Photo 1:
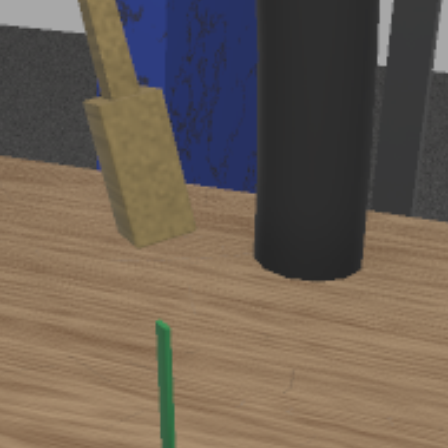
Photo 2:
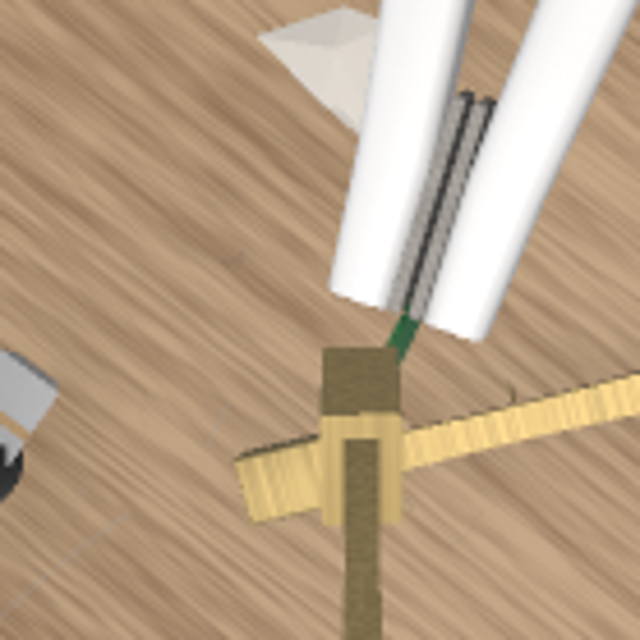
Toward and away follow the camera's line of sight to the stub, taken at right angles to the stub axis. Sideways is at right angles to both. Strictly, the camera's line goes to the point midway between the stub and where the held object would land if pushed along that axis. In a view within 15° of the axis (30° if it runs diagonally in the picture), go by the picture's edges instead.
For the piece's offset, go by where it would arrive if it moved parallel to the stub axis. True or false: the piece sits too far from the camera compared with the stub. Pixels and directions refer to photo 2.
False

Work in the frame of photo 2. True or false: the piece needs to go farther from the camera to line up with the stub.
True

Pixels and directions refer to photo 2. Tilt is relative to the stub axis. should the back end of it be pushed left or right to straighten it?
left

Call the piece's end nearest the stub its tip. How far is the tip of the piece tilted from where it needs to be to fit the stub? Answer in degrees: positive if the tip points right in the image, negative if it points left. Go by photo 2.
-11°

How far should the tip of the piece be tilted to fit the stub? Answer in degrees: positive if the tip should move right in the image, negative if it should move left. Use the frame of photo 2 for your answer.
+11°
